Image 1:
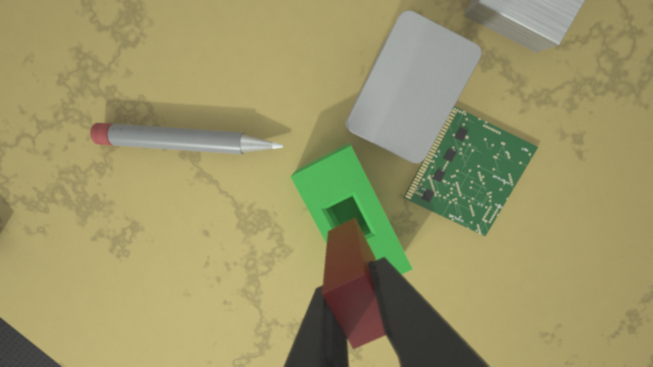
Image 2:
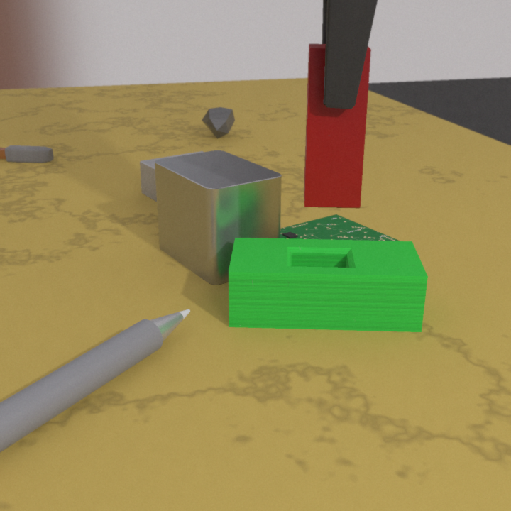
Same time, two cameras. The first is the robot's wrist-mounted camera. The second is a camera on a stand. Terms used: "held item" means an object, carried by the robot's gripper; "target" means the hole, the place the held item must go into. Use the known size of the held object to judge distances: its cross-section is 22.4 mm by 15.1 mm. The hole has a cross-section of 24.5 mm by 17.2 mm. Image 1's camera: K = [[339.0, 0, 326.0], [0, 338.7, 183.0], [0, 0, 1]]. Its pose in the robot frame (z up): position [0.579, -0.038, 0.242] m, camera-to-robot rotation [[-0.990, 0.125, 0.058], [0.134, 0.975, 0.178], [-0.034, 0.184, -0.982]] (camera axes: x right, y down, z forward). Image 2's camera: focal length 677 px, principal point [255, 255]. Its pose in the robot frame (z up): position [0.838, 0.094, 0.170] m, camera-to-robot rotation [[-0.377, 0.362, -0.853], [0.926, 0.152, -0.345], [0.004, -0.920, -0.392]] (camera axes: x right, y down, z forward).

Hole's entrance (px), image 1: [348, 221]
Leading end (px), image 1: [351, 243]
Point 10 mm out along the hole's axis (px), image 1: [349, 227]
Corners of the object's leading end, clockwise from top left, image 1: [327, 230], [355, 217], [375, 256], [347, 268]
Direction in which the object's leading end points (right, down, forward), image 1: [0.03, -0.18, 0.98]
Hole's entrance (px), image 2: [320, 256]
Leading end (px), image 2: [331, 201]
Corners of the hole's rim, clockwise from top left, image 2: [291, 248], [347, 249], [350, 265], [291, 264]
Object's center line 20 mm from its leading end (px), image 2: [333, 154]
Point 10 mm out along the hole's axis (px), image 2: [321, 235]
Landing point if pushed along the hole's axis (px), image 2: [328, 258]
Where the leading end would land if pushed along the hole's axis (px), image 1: [349, 227]
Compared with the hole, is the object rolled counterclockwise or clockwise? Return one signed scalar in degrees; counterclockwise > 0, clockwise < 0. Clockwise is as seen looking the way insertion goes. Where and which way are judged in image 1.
0
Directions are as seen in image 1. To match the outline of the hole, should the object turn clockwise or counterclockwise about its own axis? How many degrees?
0°
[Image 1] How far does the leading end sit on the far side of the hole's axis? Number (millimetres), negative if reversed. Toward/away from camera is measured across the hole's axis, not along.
4
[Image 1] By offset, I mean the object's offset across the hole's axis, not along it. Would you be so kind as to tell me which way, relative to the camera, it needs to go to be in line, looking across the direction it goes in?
Toward the camera
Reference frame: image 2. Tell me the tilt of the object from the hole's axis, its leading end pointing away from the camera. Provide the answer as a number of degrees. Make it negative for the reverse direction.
0
